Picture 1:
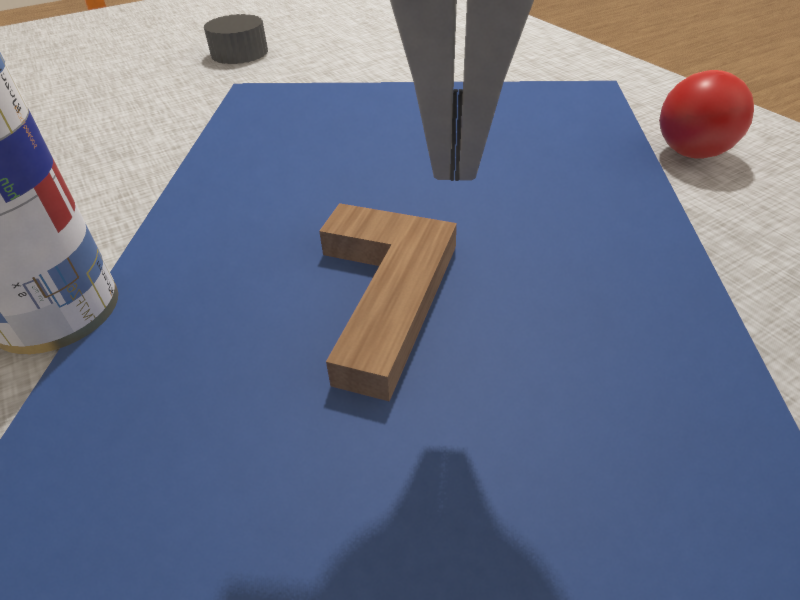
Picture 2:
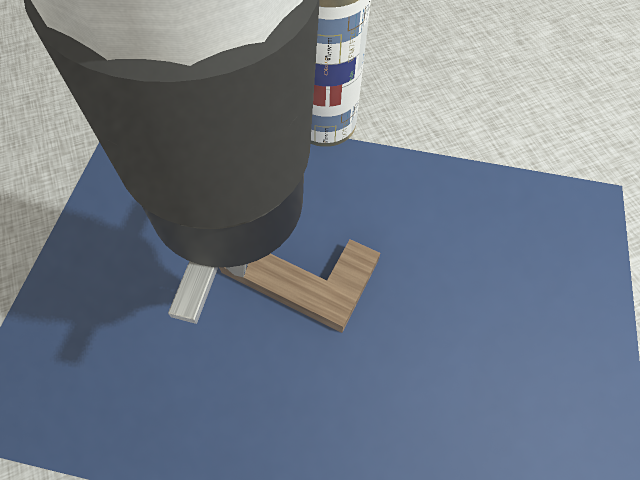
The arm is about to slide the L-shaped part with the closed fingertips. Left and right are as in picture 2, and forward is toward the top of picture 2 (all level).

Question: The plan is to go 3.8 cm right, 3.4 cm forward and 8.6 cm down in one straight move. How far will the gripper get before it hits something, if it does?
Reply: About 7.1 cm
